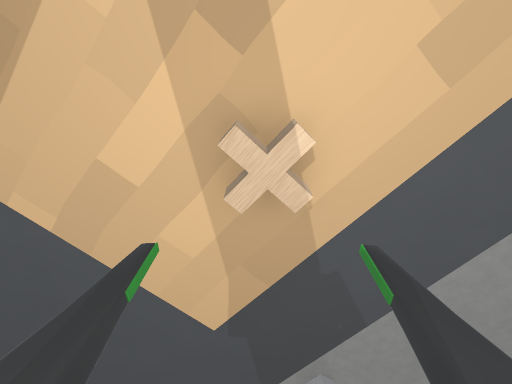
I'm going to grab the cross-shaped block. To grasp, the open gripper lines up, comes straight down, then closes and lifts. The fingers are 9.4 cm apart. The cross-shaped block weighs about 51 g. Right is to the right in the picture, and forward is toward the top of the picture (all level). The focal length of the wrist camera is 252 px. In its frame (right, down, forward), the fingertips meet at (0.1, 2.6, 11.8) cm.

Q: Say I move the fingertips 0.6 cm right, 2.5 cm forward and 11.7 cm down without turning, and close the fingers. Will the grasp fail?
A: No
